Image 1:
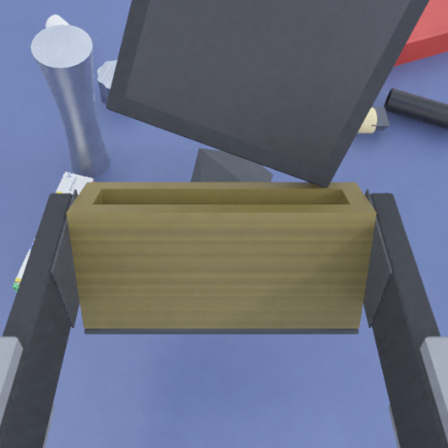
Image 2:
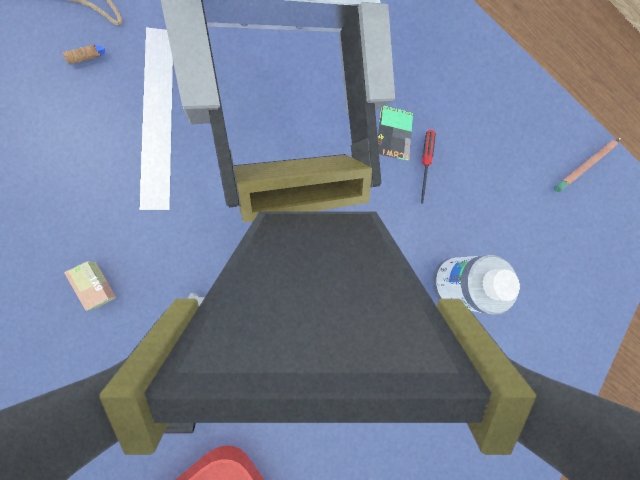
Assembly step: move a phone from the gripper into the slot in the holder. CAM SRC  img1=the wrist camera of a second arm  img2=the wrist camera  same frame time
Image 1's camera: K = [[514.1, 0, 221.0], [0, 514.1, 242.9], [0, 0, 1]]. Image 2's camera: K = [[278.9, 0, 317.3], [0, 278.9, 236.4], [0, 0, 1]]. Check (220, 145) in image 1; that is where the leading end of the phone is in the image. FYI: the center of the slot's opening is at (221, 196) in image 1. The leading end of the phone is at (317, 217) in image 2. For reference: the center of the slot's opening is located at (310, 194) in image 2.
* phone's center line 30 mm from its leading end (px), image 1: (262, 37)
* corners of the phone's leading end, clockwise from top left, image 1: (113, 101), (321, 177), (324, 187), (108, 109)
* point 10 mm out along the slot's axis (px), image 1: (221, 160)
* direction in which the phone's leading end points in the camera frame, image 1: [-0.34, 0.77, 0.53]
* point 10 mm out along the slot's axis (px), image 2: (316, 200)
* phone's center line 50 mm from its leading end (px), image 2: (317, 259)
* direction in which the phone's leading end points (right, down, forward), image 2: [0.00, -0.39, 0.92]
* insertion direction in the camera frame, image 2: [-0.35, -0.46, 0.81]
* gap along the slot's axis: 11.3 mm
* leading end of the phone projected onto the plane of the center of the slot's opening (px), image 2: (311, 210)
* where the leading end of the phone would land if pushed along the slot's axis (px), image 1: (220, 183)
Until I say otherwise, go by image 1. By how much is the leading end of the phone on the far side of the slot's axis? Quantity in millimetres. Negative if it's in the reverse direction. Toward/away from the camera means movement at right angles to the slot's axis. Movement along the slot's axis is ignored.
9.6
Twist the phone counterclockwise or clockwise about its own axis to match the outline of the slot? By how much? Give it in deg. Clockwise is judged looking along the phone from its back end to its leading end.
counterclockwise, 1.7°
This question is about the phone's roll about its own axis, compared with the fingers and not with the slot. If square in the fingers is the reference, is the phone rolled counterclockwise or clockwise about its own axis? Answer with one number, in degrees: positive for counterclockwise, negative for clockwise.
0.0
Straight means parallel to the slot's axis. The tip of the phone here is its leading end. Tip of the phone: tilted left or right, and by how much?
Left by 20.0°
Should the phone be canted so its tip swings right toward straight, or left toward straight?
Right
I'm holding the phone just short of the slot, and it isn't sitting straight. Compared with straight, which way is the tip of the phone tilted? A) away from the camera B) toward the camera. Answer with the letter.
A
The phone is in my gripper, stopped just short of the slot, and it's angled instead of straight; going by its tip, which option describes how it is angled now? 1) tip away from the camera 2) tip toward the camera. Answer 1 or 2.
1
